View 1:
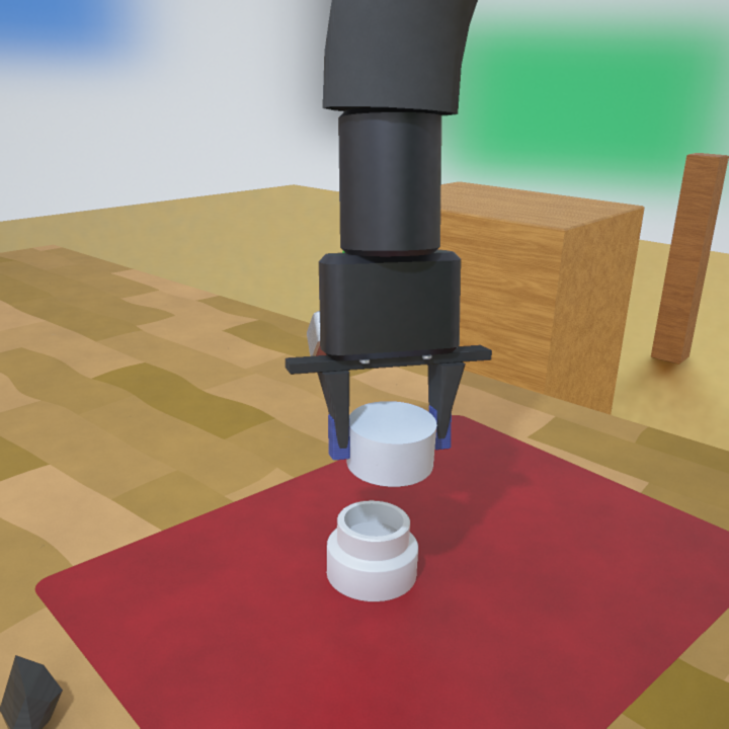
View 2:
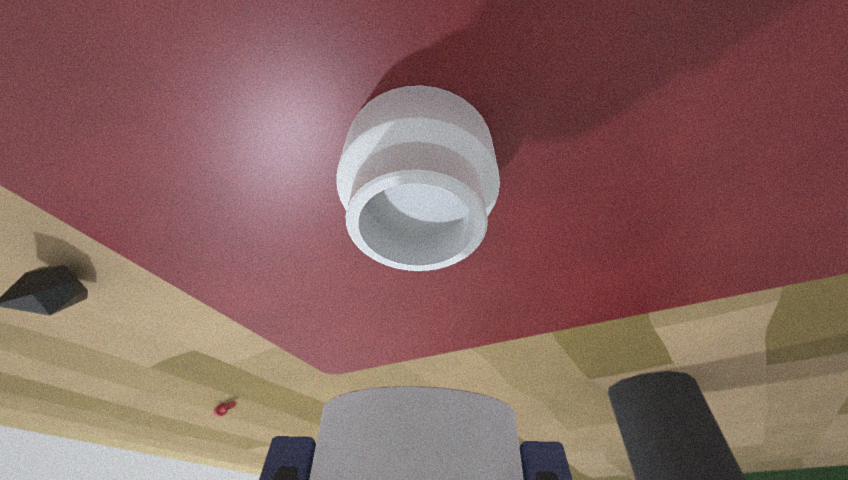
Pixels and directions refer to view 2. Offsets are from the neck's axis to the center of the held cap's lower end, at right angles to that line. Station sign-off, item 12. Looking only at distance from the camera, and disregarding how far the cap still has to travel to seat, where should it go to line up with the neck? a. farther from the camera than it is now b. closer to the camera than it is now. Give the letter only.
b
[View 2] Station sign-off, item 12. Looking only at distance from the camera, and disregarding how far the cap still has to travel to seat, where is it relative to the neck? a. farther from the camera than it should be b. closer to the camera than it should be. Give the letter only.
a
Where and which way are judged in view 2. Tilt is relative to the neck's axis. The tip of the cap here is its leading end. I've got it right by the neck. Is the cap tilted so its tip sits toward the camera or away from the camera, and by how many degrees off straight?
Tip toward the camera, 3°
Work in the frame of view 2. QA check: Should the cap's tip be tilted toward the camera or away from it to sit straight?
The tip should be tilted 3° away from the camera.
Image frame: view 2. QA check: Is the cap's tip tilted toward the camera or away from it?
The tip is tilted 3° toward the camera.
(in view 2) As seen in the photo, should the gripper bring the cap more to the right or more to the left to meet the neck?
It should bring it more to the left.
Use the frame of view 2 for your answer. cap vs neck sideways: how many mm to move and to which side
2.1 mm, left
